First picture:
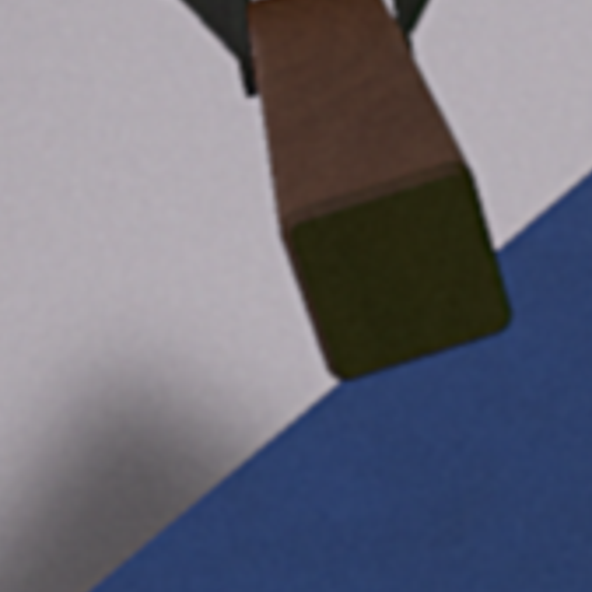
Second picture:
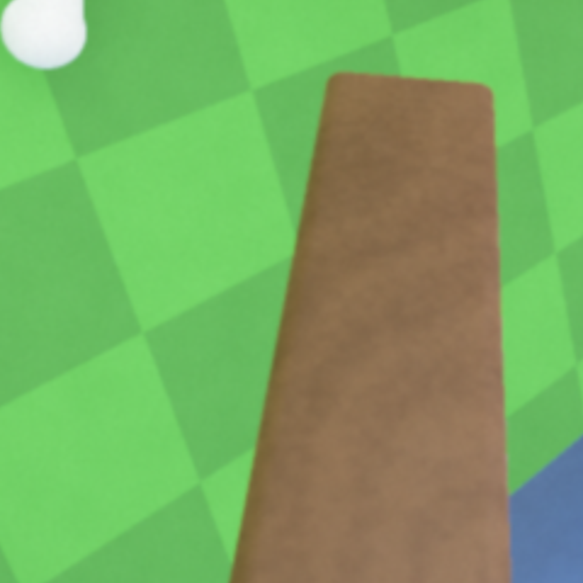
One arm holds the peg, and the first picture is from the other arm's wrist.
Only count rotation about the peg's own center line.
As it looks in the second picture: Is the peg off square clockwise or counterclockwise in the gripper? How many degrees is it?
6° clockwise
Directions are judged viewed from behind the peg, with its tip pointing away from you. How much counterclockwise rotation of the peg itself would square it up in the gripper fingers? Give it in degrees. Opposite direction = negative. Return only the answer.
6
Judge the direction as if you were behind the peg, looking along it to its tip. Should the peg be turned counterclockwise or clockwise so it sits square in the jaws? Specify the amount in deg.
6° counterclockwise
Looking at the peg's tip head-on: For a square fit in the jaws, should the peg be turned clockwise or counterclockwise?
clockwise
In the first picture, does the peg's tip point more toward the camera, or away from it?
toward
